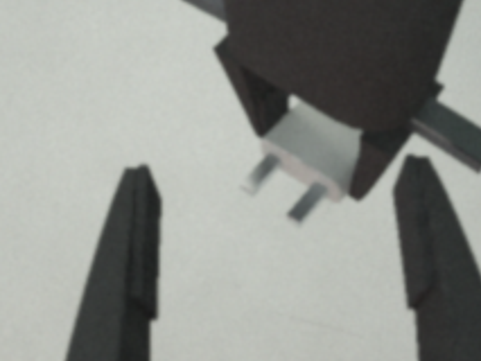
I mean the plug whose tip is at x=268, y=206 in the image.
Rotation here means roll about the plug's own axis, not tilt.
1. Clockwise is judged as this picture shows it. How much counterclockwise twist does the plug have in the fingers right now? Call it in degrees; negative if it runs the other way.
5.5
